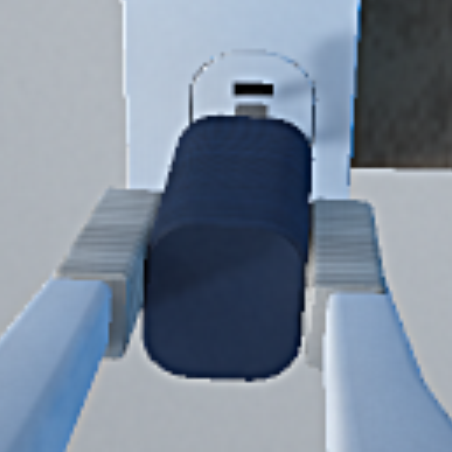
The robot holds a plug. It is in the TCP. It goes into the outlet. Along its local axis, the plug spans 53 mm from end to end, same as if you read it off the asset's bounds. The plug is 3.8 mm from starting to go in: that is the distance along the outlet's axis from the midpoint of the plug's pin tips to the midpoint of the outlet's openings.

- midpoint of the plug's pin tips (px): (250, 136)
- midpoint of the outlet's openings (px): (252, 116)
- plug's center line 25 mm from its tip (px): (239, 204)
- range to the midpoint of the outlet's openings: 23.5 cm
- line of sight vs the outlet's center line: 37.7°
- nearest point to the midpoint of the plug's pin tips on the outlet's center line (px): (251, 128)
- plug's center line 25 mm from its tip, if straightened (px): (240, 227)
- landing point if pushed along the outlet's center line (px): (252, 123)
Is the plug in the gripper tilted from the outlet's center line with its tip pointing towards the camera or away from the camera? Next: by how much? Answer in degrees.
10.8° away
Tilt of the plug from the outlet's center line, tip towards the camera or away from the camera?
away
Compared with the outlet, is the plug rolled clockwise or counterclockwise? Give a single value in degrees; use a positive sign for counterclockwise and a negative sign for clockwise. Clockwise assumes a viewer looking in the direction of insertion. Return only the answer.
-1.6
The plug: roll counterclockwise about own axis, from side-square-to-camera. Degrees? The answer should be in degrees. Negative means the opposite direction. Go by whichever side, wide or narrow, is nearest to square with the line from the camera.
5.3
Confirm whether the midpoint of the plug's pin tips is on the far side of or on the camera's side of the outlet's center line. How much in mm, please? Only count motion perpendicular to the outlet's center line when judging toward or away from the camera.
1.9 mm to the far side
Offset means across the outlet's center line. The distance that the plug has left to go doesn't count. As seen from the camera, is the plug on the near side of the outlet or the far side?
far
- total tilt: 10.9°
